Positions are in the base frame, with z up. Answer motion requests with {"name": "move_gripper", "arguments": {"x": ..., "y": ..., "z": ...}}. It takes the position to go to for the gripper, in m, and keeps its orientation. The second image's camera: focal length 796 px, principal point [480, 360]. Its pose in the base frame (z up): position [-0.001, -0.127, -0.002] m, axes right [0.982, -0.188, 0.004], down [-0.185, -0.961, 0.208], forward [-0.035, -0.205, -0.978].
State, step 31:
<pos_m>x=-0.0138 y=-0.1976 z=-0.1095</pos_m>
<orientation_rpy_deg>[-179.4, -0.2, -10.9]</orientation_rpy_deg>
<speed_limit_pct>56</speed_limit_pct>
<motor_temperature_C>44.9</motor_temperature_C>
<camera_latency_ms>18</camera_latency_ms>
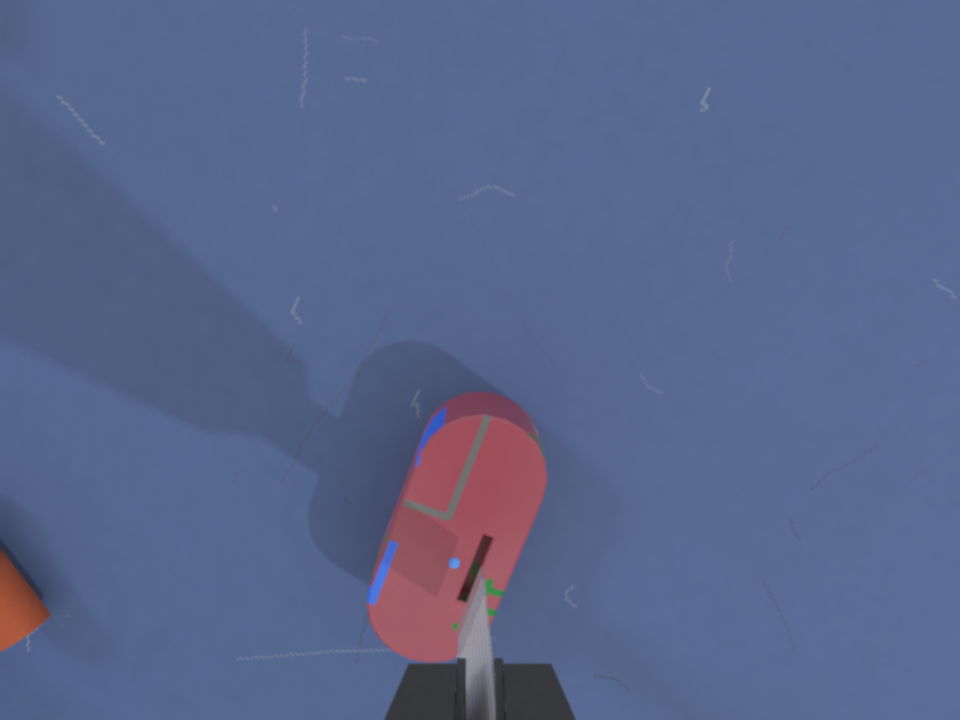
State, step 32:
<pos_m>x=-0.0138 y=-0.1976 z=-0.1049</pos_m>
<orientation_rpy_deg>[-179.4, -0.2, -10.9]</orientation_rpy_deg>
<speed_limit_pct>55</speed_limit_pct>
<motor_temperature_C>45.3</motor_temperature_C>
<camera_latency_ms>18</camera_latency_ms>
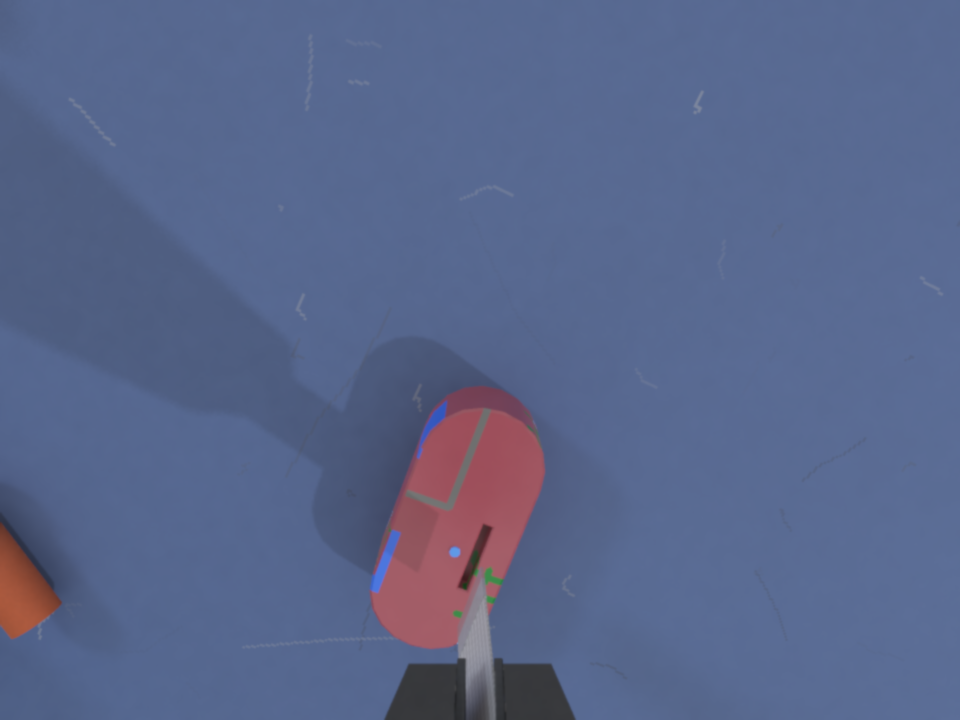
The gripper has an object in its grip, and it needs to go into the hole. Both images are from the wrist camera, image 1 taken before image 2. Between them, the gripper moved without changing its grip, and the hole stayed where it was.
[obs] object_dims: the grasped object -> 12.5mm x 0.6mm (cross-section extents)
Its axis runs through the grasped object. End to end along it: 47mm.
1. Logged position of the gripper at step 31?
x=-0.0138 y=-0.1976 z=-0.1095
